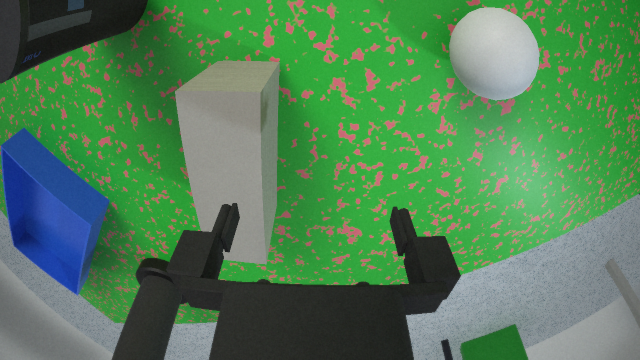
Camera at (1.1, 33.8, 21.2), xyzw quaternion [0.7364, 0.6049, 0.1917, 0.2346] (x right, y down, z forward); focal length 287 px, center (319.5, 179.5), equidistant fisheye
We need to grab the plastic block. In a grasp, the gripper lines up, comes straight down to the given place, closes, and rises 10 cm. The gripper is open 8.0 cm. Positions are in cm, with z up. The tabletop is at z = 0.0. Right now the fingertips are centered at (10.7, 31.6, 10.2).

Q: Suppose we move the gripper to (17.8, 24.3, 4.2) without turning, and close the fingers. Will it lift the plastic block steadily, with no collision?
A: No.

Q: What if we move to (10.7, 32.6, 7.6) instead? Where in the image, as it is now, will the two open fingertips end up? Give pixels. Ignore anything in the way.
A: (263, 178) and (398, 181)

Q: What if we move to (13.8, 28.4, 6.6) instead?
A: (224, 214) and (337, 218)
